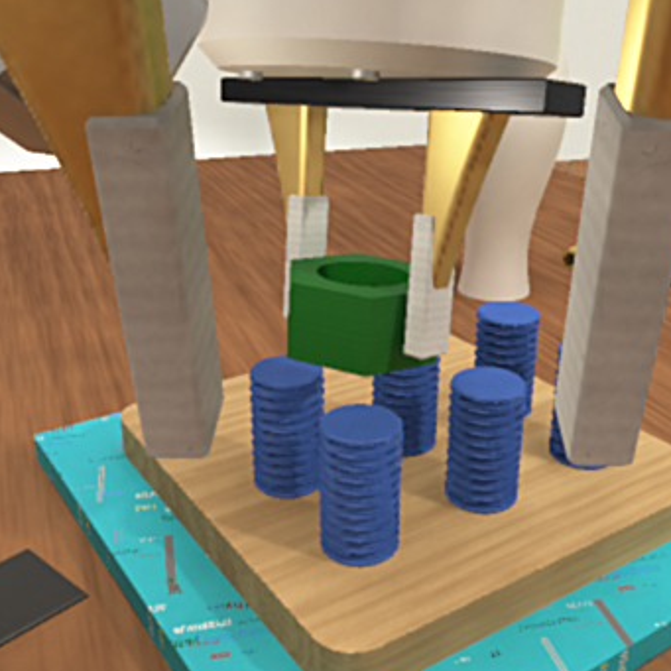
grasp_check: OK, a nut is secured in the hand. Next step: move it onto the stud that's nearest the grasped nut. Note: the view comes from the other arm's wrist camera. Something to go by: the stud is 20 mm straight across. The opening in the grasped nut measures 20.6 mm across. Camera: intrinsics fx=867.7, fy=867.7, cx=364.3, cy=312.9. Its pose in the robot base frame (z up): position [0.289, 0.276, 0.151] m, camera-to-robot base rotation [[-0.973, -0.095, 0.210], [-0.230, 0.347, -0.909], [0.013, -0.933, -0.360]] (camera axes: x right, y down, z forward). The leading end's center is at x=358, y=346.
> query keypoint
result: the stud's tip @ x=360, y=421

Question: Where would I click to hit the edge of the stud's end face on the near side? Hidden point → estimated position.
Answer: x=360, y=441
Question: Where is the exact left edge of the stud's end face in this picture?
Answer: x=321, y=421
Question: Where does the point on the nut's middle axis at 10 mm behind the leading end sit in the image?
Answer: x=361, y=304
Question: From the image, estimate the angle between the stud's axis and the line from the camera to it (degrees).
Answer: 62
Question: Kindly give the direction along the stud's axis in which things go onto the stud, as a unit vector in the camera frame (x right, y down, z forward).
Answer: [-0.01, 0.93, 0.36]
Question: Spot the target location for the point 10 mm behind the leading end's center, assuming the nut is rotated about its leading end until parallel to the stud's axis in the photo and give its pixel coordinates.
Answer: x=359, y=304
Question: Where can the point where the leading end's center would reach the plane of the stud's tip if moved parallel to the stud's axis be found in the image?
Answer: x=357, y=419
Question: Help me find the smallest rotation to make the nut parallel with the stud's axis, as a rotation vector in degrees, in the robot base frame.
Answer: [-4, 2, 0]
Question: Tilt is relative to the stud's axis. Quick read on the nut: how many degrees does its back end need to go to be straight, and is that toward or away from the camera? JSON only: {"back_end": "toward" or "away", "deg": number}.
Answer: {"back_end": "toward", "deg": 3}
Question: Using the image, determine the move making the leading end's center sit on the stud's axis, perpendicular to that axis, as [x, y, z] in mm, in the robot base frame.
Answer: [-0.9, 0.7, 0.0]
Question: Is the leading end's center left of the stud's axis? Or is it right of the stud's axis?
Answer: Left
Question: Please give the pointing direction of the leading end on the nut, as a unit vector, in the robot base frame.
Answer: [0.04, 0.07, -1.00]
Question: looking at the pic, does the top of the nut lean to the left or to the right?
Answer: right
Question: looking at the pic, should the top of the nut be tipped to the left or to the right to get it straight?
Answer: left
